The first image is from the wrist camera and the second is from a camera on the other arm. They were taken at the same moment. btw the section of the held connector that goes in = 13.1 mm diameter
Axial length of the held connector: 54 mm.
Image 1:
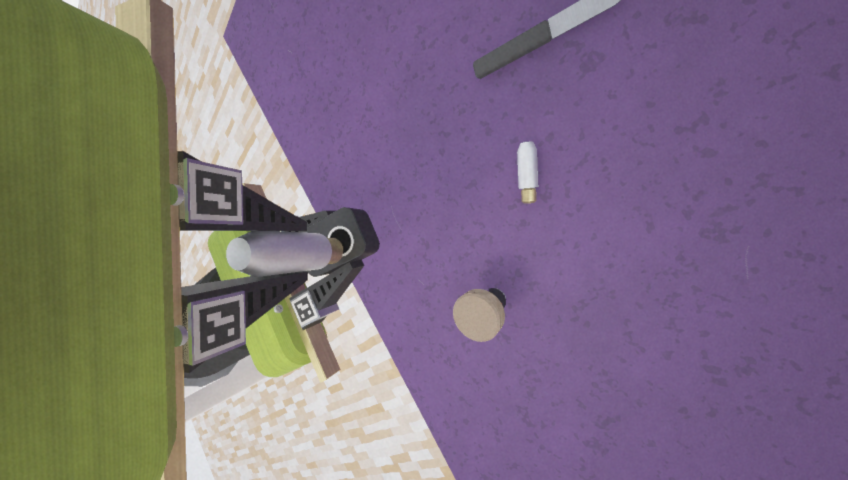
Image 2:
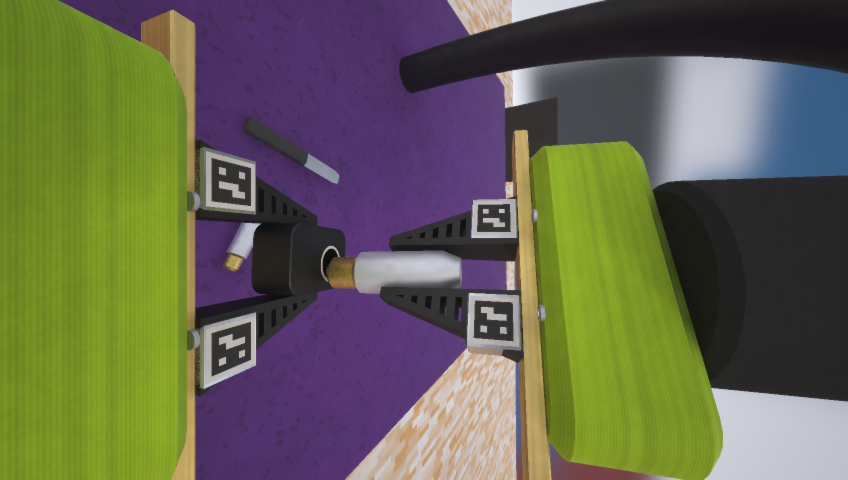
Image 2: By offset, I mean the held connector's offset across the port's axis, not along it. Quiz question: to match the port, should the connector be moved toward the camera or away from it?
Away from it

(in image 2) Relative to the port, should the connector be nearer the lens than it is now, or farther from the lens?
Farther

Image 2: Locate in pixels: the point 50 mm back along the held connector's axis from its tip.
(450, 272)

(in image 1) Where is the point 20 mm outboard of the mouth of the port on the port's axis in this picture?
(314, 242)

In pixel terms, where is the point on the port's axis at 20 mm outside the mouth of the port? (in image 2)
(373, 264)

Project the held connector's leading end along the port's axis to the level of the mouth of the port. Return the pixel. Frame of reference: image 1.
(337, 250)

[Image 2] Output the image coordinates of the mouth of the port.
(330, 263)

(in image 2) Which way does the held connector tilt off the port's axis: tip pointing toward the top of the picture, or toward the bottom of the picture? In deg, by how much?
down, 2°

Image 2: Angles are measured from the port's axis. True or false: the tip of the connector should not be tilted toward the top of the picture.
False

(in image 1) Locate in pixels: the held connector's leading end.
(334, 250)

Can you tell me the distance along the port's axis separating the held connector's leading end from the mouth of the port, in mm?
3 mm

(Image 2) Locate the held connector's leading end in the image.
(331, 272)

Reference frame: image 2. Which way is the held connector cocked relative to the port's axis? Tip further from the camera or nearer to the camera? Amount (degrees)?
nearer, 1°

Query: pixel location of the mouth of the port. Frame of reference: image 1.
(340, 241)

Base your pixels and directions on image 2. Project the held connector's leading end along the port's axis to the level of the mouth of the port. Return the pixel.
(326, 272)

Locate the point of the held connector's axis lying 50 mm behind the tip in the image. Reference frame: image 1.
(249, 253)
